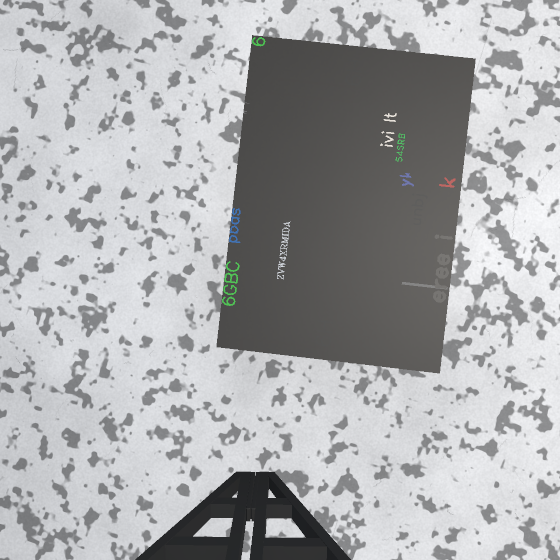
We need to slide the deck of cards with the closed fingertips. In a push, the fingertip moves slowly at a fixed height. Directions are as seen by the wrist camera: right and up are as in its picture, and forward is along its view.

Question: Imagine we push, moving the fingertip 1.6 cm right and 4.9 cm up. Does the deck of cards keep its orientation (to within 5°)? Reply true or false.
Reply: true

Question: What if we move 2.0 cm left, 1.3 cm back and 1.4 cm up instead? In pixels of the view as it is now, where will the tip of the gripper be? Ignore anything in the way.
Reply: (181, 446)
